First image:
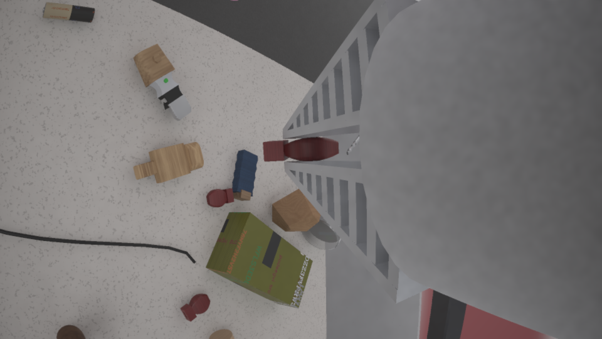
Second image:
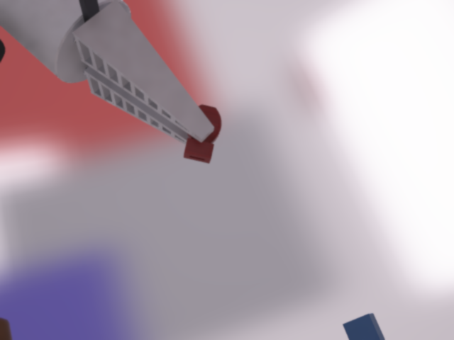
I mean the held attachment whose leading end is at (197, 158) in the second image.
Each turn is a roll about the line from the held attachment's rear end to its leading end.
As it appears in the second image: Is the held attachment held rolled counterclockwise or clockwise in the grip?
Clockwise
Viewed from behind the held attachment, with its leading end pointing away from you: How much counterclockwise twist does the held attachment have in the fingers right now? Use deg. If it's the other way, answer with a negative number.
3
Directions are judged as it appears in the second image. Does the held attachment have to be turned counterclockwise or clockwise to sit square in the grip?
Counterclockwise
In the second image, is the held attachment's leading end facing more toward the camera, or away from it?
Toward
